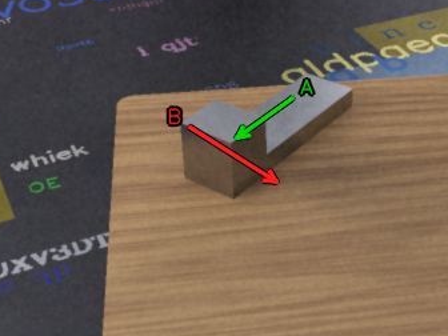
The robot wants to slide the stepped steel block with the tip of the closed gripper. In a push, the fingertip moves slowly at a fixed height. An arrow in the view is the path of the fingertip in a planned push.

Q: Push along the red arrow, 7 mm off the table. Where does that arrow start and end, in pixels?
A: From (189, 127) to (276, 181)

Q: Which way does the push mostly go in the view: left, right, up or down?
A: right

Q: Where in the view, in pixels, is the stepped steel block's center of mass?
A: (258, 133)

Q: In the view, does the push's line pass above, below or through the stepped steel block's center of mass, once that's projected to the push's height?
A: Below it

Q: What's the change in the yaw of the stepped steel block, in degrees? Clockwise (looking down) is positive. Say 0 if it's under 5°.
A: -54
